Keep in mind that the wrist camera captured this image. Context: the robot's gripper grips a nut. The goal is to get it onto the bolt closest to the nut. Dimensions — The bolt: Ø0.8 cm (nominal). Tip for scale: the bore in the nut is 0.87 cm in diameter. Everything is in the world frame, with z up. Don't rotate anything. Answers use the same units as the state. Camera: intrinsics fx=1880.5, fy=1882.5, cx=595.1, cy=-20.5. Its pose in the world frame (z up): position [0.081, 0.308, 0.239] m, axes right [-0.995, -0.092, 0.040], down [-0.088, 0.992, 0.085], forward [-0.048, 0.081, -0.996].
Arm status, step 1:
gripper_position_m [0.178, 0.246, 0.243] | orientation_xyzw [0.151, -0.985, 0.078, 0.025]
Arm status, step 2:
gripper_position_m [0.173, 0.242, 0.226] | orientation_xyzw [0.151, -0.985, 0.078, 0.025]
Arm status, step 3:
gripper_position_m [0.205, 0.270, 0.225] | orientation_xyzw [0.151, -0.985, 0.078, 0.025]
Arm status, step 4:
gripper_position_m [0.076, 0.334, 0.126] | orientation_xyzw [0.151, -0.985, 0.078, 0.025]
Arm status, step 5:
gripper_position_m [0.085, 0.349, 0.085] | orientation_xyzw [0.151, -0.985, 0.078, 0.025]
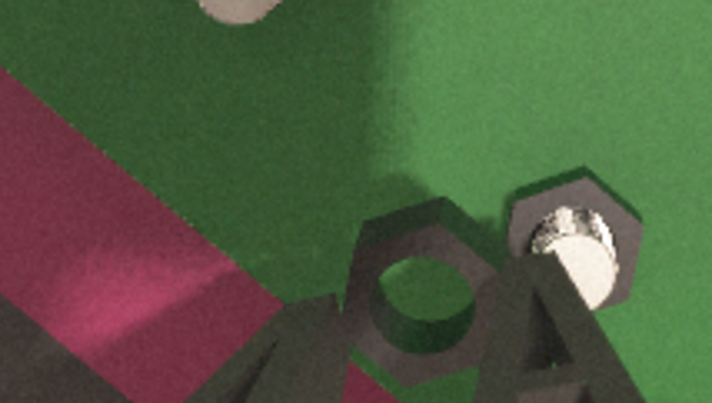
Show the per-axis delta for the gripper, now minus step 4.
[0.009, 0.015, -0.041]

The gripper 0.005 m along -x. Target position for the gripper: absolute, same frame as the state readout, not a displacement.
[0.080, 0.349, 0.085]

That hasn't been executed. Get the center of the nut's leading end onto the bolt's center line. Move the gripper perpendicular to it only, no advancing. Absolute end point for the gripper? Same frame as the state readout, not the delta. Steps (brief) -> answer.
Now at [0.085, 0.349, 0.085]
Move by [-0.013, 0.002, 0.000]
x: 0.085 - 0.013 = 0.072
y: 0.349 + 0.002 = 0.351
z: 0.085 + 0.000 = 0.085
Final answer: [0.072, 0.351, 0.085]

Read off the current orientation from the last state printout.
[0.151, -0.985, 0.078, 0.025]
